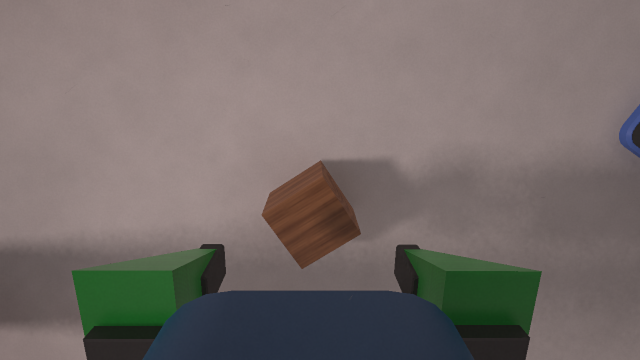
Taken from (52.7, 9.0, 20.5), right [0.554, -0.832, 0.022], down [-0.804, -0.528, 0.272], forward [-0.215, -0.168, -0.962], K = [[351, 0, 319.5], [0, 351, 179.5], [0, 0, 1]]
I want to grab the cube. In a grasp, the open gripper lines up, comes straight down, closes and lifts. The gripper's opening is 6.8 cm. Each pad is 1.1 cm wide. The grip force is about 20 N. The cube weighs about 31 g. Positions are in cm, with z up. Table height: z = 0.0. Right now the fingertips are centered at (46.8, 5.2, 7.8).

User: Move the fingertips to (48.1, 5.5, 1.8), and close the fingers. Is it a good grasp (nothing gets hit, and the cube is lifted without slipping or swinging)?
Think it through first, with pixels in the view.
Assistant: Open fingertips: (257, 186) and (379, 187)
Their height above the table: 1.8 cm
Way in: clear.
The fingers overlap it by 1.9 cm from their tips.
Width at the pads: 4.2 cm
Once gripped, the pads press on it about 20° from head-on.
Weight: about 31 g
Center of mass: (311, 211), 1.5 cm horizontally from the middle of where it's gripped
The pads can hold that.
Answer: Yes

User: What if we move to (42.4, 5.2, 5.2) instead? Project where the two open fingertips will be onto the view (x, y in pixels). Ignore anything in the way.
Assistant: (193, 301) and (330, 300)

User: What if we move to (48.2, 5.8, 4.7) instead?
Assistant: (243, 199) and (386, 200)
